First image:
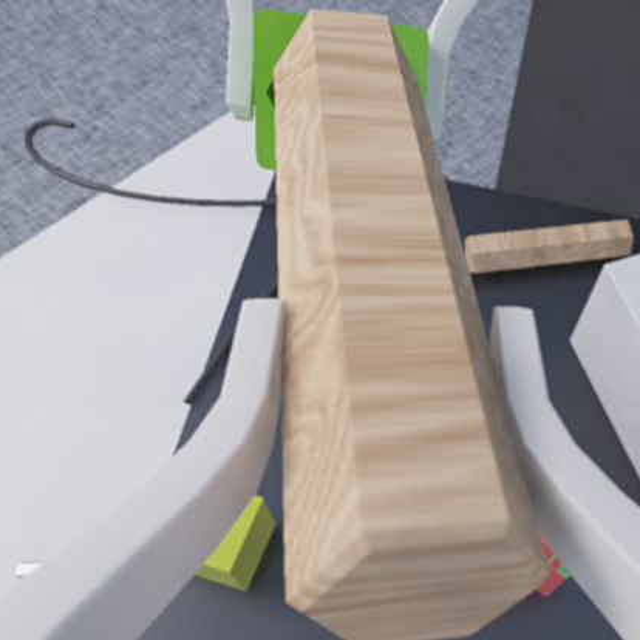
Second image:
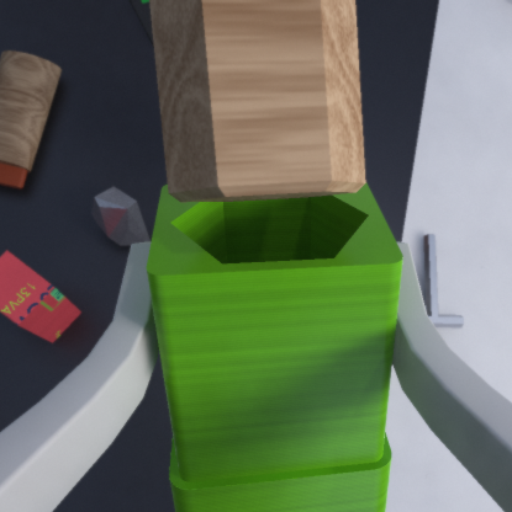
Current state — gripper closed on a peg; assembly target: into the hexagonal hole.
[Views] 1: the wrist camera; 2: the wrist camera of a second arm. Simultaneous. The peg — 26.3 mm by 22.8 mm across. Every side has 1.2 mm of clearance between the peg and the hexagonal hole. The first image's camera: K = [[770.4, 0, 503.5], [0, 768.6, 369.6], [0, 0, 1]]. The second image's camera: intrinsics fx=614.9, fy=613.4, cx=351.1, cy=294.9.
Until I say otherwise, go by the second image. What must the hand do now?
Tilt the peg's back end 3° right and 26° toward the camera, pivoting on its leading end. Move the peg 5.3 mm away from the camera. Then push it straight in.
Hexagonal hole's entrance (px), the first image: (342,98)
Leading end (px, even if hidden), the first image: (346,70)
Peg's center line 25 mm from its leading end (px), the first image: (357,142)
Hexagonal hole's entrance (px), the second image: (272,218)
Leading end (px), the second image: (270,197)
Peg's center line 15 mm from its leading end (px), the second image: (261,82)
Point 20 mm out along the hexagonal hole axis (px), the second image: (268,78)
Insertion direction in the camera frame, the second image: [-0.04, 0.84, 0.54]
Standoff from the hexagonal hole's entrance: 5.8 mm
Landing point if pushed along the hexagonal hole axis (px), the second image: (271,235)
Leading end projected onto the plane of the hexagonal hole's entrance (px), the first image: (345,70)

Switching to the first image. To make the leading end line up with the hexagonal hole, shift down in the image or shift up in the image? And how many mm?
5.3 mm down

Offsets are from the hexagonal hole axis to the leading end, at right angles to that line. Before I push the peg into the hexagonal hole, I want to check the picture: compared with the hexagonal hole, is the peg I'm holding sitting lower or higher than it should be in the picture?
higher
